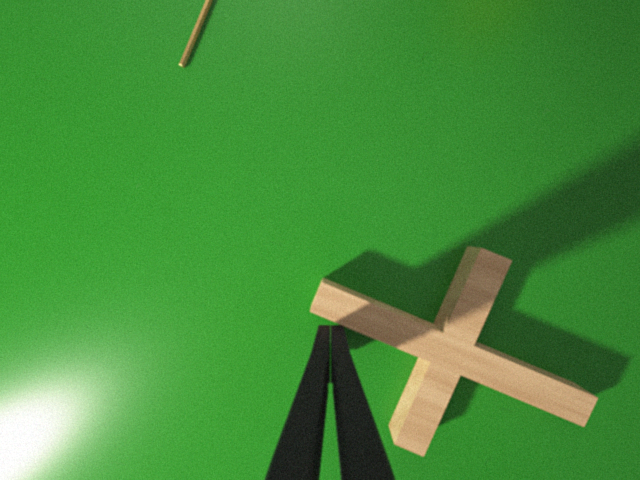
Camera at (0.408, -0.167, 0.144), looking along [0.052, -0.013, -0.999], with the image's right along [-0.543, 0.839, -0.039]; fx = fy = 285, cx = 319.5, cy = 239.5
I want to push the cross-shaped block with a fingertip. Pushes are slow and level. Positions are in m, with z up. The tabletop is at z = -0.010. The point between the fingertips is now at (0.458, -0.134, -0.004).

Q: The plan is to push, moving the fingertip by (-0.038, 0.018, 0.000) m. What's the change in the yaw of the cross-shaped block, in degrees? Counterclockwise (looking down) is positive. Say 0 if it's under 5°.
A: -25

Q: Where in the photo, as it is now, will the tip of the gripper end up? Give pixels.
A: (400, 302)

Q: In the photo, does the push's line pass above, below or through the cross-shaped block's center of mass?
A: Above it

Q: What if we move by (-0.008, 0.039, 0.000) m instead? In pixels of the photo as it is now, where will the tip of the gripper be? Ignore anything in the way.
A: (402, 371)

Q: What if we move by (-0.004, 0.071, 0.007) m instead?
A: (455, 421)

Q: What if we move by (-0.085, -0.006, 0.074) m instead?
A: (492, 169)

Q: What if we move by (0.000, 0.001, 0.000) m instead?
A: (332, 344)
